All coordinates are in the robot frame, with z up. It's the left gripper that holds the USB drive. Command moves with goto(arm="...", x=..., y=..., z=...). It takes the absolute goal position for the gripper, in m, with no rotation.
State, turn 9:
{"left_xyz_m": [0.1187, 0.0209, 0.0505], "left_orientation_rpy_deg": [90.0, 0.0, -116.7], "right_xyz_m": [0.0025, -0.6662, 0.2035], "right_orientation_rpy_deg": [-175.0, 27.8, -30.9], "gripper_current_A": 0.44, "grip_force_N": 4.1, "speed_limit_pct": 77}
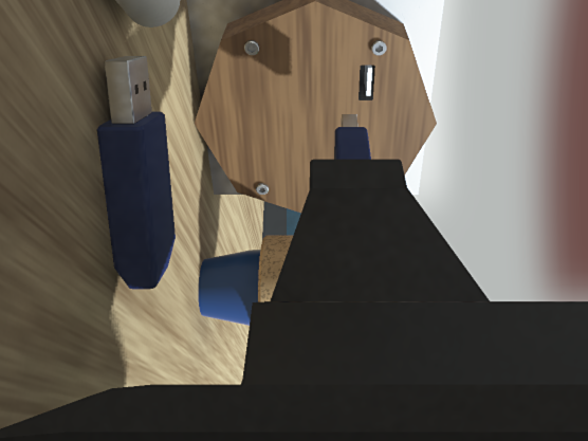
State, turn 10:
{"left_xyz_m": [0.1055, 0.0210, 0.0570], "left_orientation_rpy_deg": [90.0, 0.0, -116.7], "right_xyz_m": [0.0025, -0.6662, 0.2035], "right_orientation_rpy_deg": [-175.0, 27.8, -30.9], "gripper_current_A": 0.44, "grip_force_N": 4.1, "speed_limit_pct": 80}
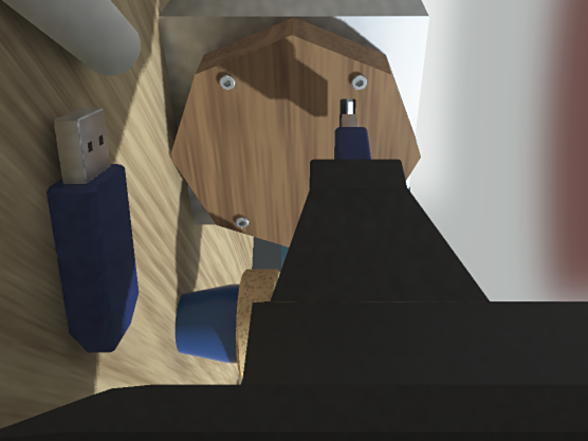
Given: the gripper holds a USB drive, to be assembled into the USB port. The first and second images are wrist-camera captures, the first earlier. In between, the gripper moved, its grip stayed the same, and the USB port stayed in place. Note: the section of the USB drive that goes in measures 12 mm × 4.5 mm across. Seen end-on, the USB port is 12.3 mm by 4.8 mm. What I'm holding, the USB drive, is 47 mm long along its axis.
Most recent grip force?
4.1 N

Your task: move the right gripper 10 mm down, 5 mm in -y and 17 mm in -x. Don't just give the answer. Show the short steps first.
Now at [0.0025, -0.6662, 0.2035]
Move by [-0.0170, -0.0050, -0.0100]
x: 0.0025 - 0.0170 = -0.0145
y: -0.6662 - 0.0050 = -0.6712
z: 0.2035 - 0.0100 = 0.1935
Answer: goto(arm="right", x=-0.0145, y=-0.6712, z=0.1935)
